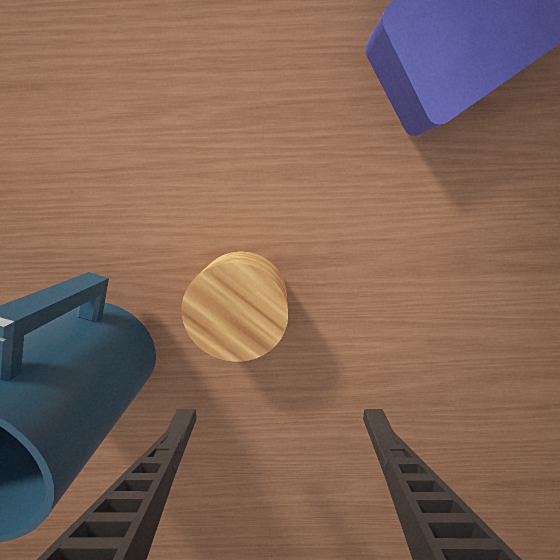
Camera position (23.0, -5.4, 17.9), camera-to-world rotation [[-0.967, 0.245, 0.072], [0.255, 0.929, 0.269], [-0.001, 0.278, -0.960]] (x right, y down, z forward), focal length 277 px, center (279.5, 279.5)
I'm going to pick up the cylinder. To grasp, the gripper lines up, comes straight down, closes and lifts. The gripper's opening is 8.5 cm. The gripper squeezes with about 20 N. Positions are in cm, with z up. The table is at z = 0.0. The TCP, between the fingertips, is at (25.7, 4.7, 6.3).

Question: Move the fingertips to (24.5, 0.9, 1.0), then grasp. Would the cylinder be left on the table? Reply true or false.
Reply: true

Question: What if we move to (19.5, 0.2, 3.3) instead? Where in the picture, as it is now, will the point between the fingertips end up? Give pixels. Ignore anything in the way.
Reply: (368, 284)

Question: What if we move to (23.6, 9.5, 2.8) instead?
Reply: (329, 425)

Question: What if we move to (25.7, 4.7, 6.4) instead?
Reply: (279, 416)

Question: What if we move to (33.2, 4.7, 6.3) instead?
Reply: (142, 444)
